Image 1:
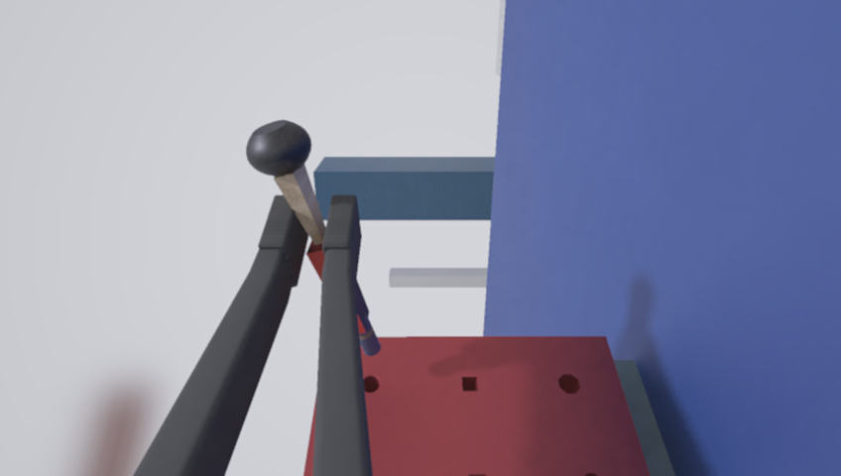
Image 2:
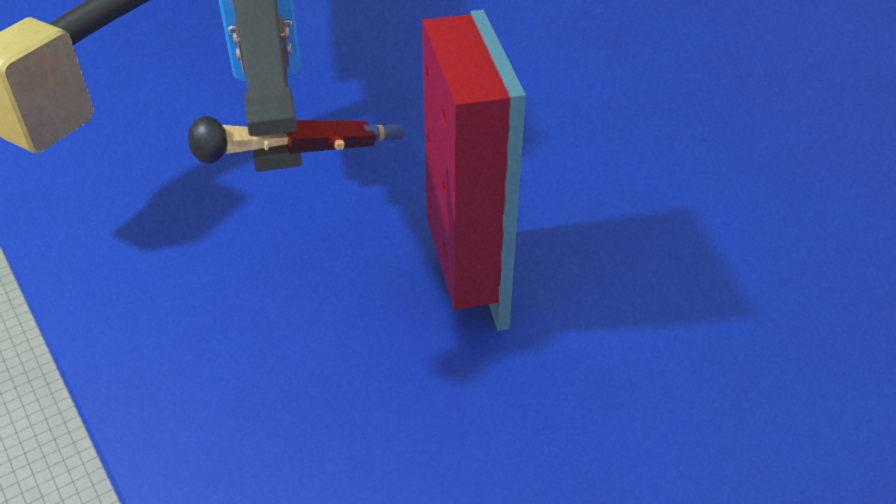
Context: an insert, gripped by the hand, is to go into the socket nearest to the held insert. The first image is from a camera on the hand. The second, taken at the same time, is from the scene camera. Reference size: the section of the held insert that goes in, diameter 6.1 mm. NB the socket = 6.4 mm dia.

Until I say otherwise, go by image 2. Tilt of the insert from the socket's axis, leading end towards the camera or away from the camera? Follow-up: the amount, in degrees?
Away, 19°
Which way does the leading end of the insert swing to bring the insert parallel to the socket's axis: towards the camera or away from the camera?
Towards
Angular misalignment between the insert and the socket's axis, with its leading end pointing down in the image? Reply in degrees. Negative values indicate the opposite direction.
+5
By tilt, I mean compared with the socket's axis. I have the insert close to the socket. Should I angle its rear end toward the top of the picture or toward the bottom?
Bottom
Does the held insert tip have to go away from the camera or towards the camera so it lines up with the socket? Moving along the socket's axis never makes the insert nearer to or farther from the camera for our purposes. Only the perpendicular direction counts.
Away
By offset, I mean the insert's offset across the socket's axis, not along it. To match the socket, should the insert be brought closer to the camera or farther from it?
Farther
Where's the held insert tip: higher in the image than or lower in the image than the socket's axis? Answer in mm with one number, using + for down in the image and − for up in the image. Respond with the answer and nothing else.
+3.5
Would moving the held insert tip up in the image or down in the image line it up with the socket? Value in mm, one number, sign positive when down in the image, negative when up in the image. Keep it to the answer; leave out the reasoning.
-3.5
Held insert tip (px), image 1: x=372, y=349
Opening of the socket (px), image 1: x=370, y=384
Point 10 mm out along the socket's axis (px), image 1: x=368, y=370
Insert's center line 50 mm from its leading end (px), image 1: x=316, y=228
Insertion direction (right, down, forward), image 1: [0.00, 0.69, 0.72]
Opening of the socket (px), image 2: x=444, y=117
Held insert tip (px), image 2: x=400, y=132
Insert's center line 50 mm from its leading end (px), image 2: x=275, y=137
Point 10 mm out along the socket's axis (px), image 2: x=419, y=120
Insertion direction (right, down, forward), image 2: [0.98, -0.15, 0.15]
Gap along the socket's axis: 18.0 mm
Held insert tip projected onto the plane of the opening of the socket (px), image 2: x=446, y=126
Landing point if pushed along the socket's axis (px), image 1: x=376, y=375
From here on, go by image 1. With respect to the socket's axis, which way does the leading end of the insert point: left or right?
Right
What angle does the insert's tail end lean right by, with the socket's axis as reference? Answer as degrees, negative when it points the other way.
-12
